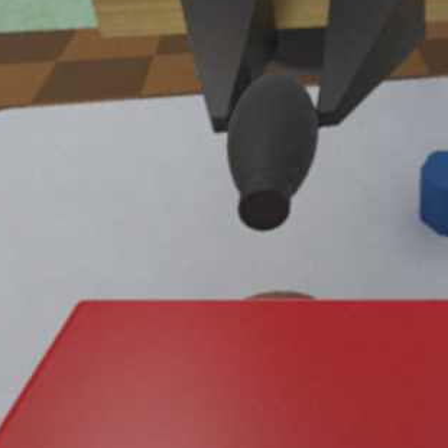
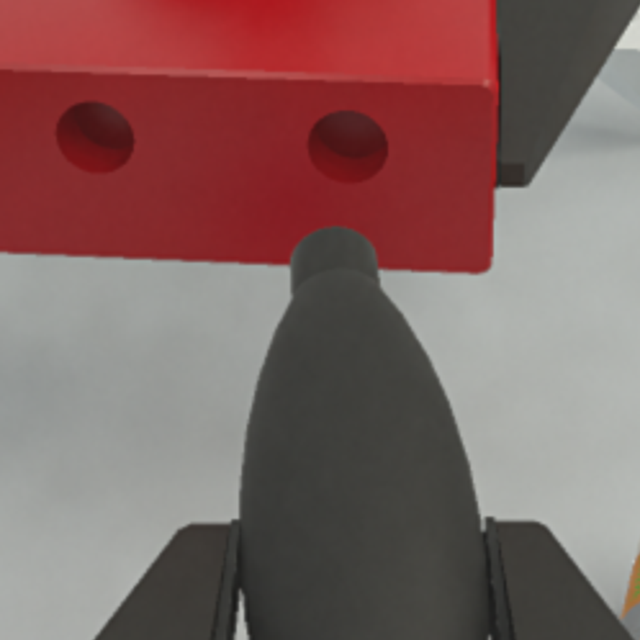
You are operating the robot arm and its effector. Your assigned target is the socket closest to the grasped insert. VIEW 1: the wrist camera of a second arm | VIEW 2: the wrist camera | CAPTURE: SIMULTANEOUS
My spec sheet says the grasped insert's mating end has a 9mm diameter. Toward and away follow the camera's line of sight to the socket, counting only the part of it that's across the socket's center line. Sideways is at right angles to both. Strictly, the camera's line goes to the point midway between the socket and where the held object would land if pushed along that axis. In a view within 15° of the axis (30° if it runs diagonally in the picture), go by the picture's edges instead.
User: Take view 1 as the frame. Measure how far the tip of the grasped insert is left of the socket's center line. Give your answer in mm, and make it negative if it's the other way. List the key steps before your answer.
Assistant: Tip at (263, 210), socket at (227, 346)
Gap along the axis ≈ 27.1 mm
Pushed straight in, it lands at (215, 341)
Its miss has a component of 12.9 px left
Scale that way ≈ 7.39 px/mm
Offset = 12.9 / 7.39 = 1.7 mm
=> 1.7
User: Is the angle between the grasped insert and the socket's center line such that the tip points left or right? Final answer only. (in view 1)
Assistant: Right
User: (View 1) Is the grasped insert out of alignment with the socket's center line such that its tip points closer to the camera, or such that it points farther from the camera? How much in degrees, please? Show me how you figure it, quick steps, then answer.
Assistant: Tip at (263, 210)
50 mm back along its center line: (278, 97)
If it were straight, that would be at (315, 73)
The difference has a component of 31.8 px farther from the camera
At about 3.51 px/mm, that's 31.8 / 3.51 = 9.1 mm
Its tail end leans asin(9.1 / 50) = 10° that way, so its tip points closer to the camera
=> Closer, 10 degrees
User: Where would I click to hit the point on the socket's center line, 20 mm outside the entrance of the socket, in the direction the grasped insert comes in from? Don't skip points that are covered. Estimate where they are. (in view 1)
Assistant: (263, 243)
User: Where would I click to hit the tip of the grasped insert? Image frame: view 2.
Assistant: (333, 260)
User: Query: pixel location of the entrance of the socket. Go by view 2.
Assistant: (347, 147)
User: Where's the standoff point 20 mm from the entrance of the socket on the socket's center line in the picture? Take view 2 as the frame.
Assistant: (327, 231)
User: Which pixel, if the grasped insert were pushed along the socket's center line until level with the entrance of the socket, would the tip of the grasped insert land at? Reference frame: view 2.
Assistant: (359, 141)
